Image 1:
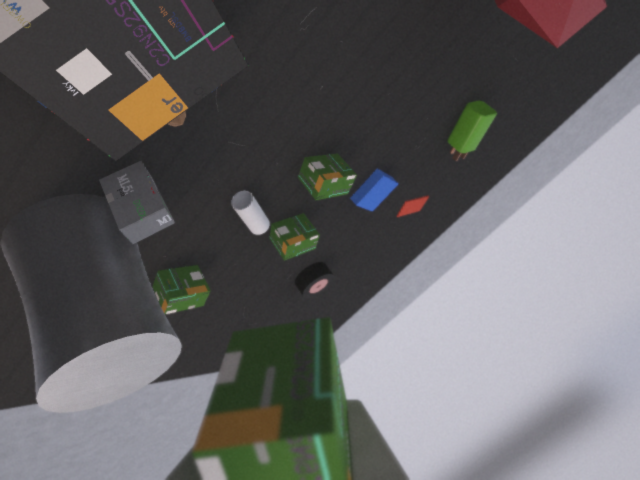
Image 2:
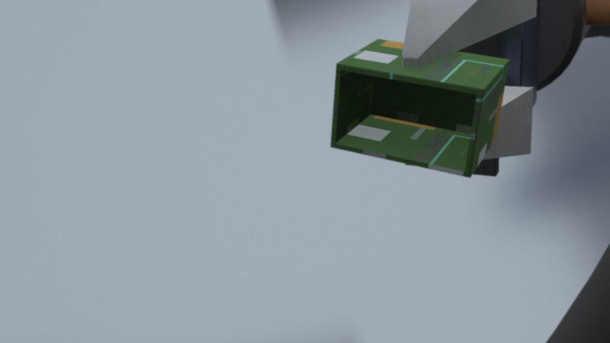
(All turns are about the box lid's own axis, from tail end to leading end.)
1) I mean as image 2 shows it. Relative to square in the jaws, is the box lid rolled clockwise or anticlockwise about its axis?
Clockwise
